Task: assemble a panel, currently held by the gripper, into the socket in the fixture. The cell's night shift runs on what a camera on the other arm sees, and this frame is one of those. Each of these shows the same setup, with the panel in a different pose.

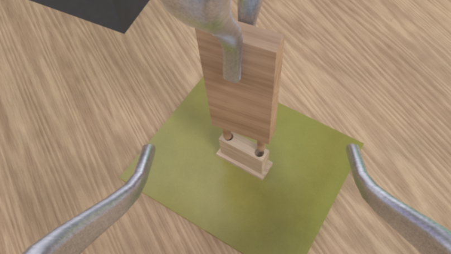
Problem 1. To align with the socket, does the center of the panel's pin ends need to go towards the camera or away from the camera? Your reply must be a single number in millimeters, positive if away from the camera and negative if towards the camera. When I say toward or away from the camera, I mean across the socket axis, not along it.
0

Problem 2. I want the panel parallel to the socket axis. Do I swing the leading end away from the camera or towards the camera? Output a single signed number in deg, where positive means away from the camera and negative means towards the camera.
0

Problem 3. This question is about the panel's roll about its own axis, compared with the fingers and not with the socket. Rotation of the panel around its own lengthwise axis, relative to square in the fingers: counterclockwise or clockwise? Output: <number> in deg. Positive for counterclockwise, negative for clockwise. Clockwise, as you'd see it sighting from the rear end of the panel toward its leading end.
0

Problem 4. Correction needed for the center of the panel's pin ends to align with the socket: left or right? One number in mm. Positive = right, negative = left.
0

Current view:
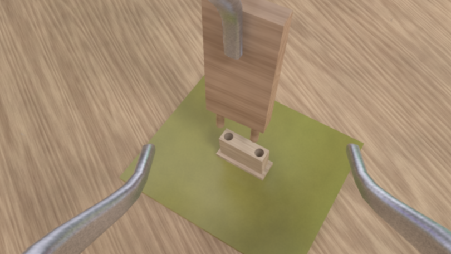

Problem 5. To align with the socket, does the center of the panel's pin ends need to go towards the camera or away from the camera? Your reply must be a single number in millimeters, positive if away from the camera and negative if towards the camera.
-2

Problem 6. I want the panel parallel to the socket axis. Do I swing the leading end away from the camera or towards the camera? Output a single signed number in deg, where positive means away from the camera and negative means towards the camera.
2

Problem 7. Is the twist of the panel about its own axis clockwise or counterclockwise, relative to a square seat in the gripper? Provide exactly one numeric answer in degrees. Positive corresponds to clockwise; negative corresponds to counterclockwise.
-1

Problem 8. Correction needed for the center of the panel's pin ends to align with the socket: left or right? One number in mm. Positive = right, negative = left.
3

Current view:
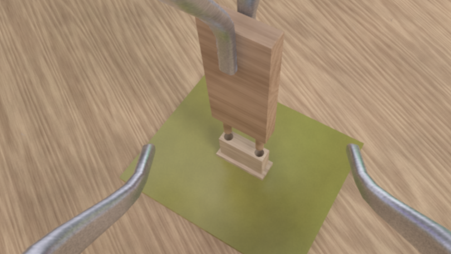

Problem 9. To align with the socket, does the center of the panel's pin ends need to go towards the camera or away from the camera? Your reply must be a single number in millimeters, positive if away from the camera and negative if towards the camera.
0

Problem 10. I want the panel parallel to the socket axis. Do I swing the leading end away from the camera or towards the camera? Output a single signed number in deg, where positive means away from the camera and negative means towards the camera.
0

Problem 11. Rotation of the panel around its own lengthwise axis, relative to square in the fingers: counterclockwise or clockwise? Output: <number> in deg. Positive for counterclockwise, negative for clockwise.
0

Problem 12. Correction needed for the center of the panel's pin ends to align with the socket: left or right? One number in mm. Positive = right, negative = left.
0

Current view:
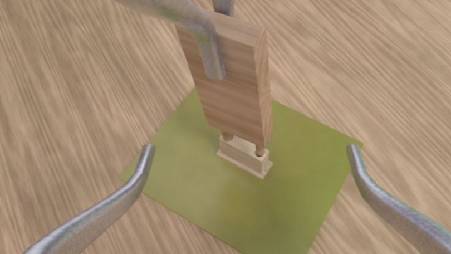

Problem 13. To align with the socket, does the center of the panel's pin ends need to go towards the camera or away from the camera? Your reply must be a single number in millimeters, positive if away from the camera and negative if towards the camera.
6

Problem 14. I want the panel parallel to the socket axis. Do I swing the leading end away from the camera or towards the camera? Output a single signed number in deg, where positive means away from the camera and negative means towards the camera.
2

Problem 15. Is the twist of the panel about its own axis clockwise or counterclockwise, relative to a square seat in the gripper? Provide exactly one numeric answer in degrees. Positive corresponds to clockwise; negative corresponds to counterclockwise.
9

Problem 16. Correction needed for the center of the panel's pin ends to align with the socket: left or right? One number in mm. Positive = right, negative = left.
0

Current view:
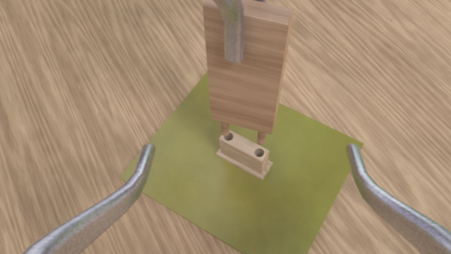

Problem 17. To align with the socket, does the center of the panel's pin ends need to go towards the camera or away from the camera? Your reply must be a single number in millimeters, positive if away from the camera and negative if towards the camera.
0

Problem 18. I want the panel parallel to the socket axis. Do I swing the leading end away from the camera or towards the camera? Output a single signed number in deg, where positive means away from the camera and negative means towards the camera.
4

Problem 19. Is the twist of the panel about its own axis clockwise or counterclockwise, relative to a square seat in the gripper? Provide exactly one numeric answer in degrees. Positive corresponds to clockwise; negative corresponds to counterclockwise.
-15

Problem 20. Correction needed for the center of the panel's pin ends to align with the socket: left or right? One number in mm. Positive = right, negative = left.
0

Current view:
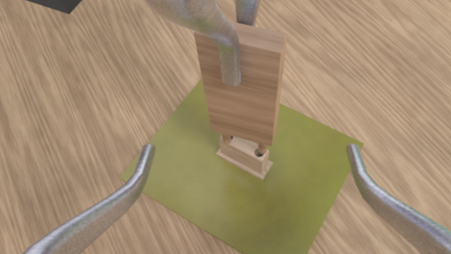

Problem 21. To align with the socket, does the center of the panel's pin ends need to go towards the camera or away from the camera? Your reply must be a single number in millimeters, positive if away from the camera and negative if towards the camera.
3

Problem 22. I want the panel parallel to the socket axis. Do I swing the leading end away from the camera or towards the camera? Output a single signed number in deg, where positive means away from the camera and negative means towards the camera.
0

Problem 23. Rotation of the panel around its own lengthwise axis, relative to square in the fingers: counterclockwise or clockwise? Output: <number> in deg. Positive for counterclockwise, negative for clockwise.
6

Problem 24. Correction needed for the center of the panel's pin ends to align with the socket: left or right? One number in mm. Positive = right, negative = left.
0

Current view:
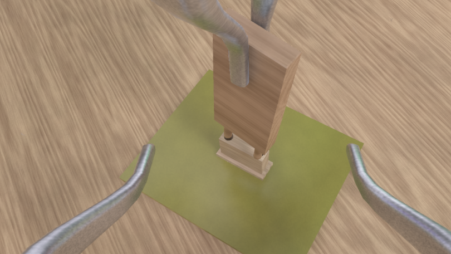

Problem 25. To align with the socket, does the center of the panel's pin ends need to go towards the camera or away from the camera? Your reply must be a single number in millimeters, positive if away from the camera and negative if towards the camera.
4

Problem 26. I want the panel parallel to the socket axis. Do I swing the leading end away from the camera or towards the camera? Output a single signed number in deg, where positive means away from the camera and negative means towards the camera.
-2

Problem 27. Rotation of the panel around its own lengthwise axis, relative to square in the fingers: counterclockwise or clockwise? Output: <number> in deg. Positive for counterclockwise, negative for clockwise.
-6

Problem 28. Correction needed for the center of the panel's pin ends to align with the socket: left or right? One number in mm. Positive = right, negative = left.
1

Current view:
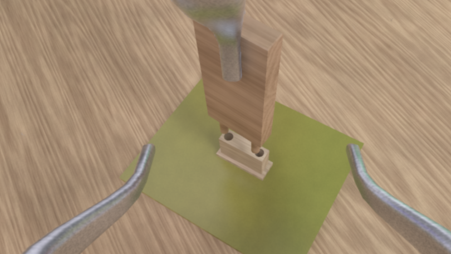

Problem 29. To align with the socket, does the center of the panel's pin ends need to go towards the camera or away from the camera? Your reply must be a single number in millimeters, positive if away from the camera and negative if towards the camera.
3

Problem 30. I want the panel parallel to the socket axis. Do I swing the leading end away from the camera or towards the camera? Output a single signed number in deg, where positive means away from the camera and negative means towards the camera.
-1

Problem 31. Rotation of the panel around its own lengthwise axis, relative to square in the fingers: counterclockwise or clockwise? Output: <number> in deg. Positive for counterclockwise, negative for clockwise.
-31

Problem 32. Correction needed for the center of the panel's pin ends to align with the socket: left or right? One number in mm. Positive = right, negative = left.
2
